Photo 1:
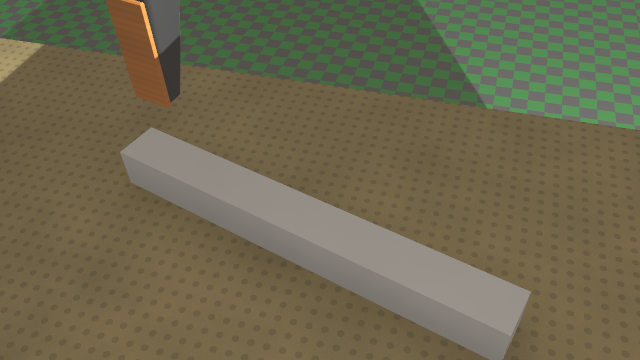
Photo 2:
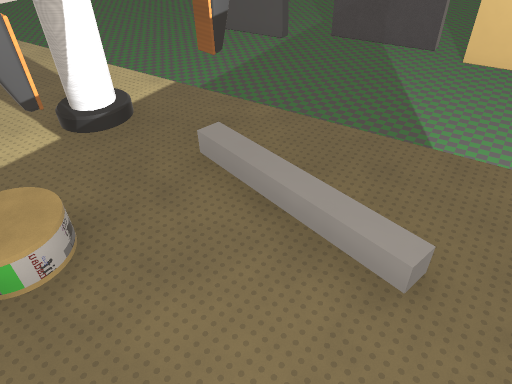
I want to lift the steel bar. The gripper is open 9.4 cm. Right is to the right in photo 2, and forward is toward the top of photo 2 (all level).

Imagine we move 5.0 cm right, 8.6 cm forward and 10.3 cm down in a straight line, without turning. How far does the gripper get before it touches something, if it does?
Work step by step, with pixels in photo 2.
Path of the gripper's tip: (132, 75) to (243, 153)
Height above the table: 14.7 cm to 4.4 cm
Nothing is in the way.
Answer: All the way
